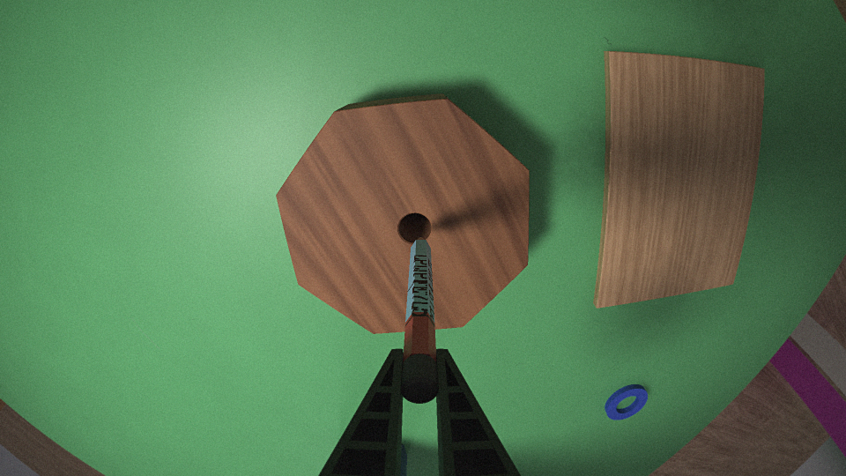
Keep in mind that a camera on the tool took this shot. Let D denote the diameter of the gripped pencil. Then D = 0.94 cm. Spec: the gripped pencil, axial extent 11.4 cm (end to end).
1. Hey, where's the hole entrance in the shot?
[415, 228]

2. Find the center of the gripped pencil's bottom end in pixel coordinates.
[420, 237]

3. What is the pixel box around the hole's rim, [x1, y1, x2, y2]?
[398, 213, 431, 243]

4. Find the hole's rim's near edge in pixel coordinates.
[415, 213]

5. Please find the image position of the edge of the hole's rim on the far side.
[414, 243]

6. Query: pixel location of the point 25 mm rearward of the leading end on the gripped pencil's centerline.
[420, 256]

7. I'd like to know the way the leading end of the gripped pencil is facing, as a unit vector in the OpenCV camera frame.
[0.01, -0.37, 0.93]

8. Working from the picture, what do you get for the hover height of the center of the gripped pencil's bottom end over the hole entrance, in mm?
9.1

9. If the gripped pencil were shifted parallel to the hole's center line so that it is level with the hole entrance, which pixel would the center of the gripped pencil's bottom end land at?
[420, 230]

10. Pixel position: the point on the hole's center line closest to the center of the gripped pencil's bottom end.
[414, 235]

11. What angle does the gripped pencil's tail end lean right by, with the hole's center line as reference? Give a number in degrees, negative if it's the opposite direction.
-0.4

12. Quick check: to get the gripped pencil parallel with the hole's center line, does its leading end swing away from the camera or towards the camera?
towards
